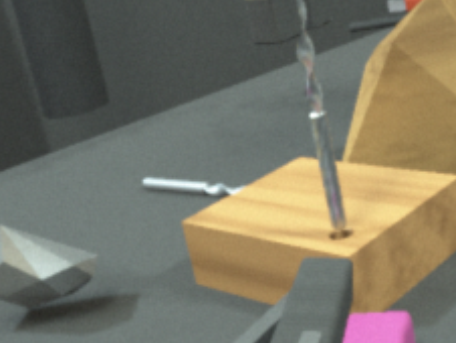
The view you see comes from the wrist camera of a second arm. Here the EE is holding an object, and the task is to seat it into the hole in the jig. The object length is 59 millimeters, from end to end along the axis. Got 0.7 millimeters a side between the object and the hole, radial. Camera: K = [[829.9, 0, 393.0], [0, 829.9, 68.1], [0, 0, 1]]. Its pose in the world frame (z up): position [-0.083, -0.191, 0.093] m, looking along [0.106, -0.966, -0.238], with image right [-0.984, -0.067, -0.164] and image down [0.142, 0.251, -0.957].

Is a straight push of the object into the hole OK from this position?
Yes. It's lined up and straight, so push it straight in.

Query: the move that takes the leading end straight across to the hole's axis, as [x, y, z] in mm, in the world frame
[0.0, 0.0, 0.0]

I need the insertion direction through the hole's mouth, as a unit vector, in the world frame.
[0.00, 0.00, -1.00]

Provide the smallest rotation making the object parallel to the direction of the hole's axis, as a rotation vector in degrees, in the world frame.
[0, 0, 0]

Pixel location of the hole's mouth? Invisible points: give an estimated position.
(341, 233)

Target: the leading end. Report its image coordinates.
(339, 226)

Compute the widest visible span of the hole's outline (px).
23 px

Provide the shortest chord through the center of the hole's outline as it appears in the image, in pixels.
10 px

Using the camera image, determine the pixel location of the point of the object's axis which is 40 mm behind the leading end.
(305, 50)

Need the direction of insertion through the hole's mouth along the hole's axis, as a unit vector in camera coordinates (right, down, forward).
[0.16, 0.96, 0.24]

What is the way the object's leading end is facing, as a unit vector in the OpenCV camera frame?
[0.16, 0.96, 0.24]

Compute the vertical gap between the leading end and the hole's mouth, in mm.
1.8 mm

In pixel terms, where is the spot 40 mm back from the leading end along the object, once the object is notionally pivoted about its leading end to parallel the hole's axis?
(305, 50)

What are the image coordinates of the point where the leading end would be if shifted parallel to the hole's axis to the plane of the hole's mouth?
(341, 233)
